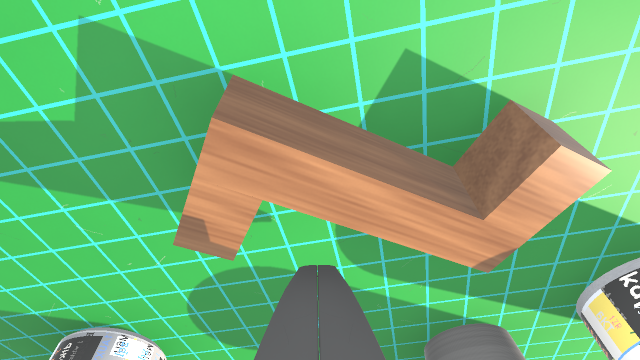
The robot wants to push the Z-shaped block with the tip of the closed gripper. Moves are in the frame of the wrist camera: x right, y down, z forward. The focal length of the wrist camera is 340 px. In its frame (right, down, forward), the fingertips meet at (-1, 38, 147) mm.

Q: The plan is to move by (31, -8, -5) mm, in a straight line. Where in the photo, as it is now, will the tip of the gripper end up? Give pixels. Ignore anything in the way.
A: (391, 251)

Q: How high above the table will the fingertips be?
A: 20 mm

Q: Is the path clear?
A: Yes
